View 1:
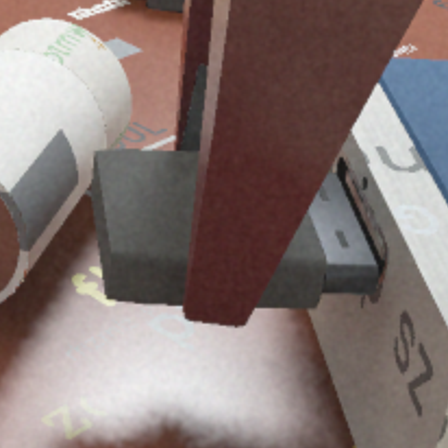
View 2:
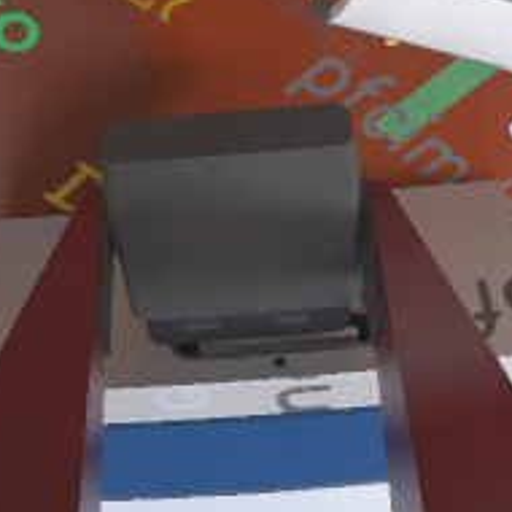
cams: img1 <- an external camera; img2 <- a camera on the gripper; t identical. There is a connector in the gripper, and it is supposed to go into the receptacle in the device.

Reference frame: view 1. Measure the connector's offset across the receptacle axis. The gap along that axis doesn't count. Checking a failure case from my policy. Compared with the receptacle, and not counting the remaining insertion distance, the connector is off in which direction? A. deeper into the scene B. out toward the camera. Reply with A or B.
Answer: B
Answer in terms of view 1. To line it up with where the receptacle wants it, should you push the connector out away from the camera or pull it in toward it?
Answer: Push out
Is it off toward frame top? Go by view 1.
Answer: No
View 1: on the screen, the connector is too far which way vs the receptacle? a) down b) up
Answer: a
